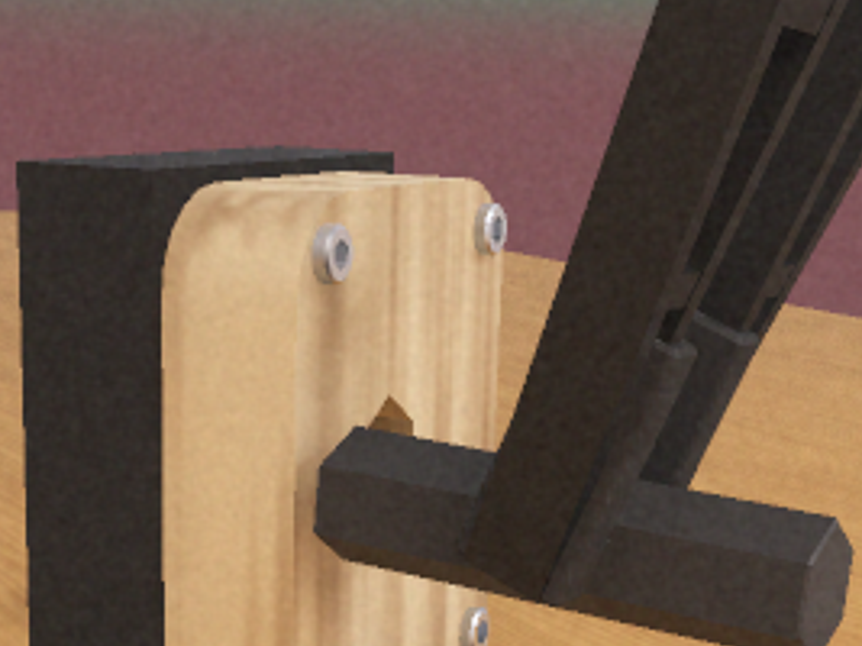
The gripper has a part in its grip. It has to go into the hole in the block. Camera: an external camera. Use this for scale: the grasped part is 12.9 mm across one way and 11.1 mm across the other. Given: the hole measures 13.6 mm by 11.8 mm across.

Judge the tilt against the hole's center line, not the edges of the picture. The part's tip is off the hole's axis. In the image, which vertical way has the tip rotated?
Up
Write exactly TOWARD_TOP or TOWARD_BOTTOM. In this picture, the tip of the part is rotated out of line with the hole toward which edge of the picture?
TOWARD_TOP
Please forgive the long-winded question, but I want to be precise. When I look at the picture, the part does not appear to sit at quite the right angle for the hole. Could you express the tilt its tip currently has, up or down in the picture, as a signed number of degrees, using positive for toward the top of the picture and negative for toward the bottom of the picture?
+4°
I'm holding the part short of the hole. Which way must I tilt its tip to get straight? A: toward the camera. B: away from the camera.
A
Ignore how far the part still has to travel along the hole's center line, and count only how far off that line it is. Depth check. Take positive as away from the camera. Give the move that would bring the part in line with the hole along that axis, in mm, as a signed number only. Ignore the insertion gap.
+17.2
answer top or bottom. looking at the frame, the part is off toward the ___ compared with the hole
bottom
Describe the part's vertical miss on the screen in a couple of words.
Too far down
